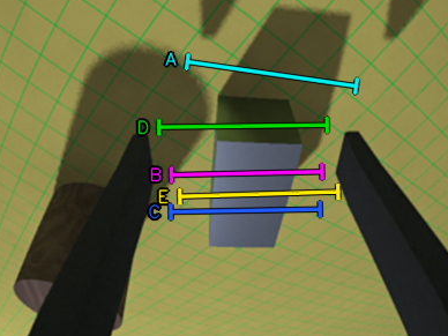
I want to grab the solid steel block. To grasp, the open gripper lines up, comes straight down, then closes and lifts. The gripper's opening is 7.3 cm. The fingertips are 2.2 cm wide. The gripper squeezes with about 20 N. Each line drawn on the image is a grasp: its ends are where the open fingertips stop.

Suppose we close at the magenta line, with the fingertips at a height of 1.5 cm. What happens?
It's held firmly, and lifts cleanly.
